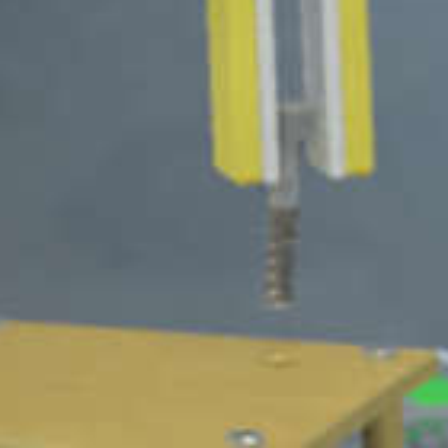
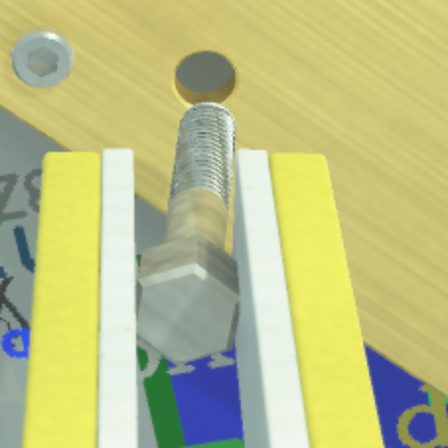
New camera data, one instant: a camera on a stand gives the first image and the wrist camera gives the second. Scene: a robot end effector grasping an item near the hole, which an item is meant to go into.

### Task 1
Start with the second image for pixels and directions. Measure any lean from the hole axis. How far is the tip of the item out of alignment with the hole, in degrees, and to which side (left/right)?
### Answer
6 degrees, right
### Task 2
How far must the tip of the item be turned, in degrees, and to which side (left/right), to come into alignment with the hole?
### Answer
6 degrees, left
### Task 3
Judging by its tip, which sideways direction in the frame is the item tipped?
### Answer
Right
